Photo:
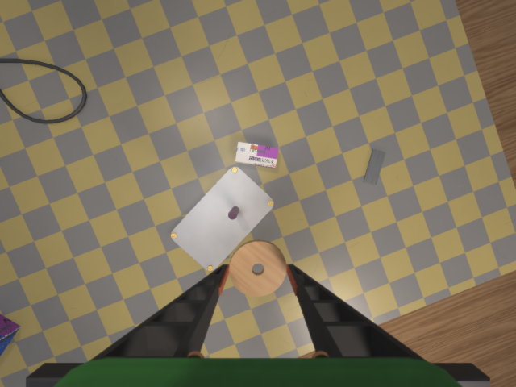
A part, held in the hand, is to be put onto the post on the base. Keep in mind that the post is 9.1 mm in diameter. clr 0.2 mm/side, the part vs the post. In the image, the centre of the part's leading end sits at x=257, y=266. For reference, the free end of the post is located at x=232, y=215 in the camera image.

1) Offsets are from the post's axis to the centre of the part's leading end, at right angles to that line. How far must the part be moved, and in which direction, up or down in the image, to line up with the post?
34.0 mm up
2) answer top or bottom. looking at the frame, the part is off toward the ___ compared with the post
bottom
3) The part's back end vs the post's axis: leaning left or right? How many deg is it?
Hard to tell from this view: somewhere between 17° left and 15° right. A closer look or another angle would help.
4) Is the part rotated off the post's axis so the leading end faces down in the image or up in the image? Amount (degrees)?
Hard to tell from this view: probably between 28° up and 4° down. A closer look or another angle would help.
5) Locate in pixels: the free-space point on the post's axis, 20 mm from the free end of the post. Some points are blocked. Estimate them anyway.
x=230, y=218
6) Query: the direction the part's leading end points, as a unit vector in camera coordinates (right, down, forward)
[-0.08, -0.11, 0.99]
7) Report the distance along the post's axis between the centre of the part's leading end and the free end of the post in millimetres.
Hard to tell from nearly end-on: about 39 to 61 mm. A side view would help.
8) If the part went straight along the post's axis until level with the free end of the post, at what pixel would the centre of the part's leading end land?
x=256, y=248
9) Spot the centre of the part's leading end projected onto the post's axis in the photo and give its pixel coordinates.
x=227, y=223
